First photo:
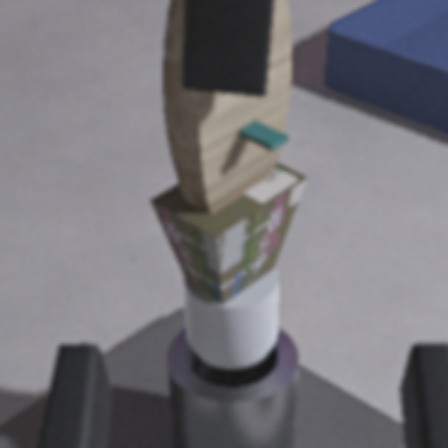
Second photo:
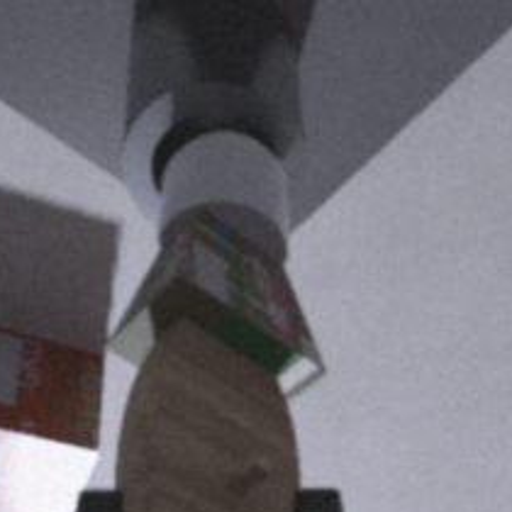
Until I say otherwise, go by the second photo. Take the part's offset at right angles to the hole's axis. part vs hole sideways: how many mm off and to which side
1.8 mm, right
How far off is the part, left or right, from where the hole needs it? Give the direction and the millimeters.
1.8 mm right
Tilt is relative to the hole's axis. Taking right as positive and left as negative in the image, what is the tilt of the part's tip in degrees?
2°
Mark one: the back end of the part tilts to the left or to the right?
left
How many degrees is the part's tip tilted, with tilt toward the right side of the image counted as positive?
2°
